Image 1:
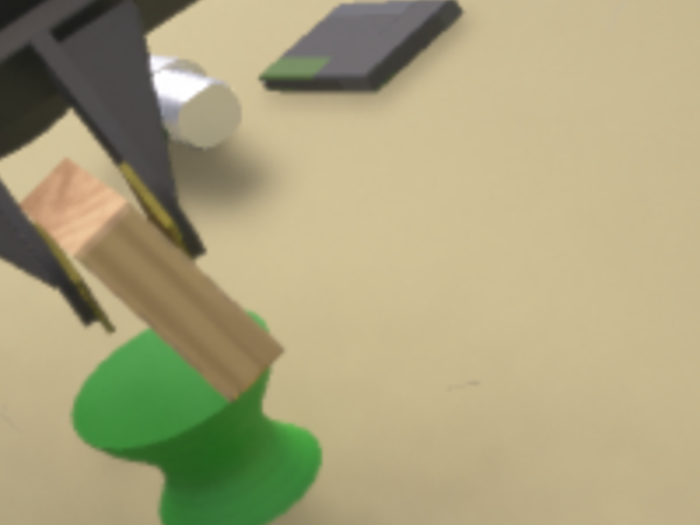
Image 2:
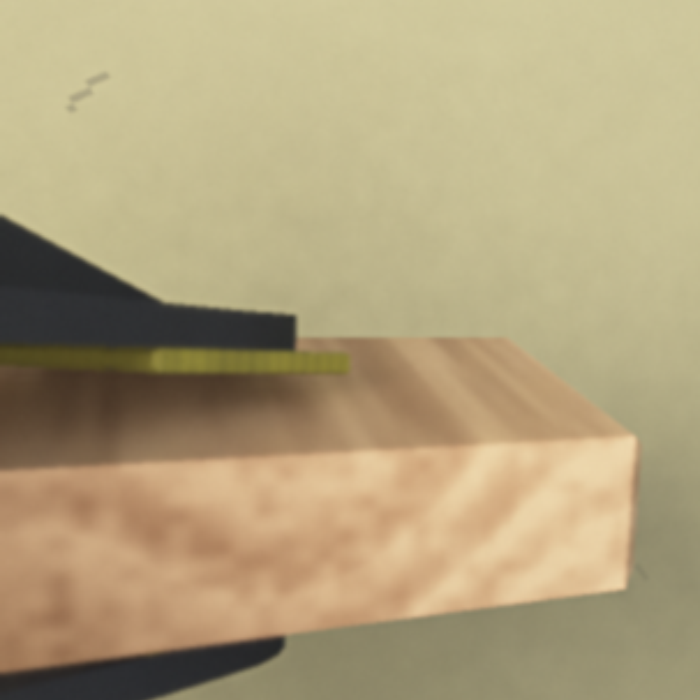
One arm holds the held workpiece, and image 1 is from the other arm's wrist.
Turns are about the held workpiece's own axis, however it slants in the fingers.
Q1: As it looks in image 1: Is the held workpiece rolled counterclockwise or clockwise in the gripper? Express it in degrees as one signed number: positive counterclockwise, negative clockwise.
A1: 12
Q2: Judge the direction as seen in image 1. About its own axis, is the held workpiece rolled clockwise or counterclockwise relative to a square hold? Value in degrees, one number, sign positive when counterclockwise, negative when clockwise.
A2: 12
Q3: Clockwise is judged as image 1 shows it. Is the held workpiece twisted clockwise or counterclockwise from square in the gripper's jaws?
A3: counterclockwise
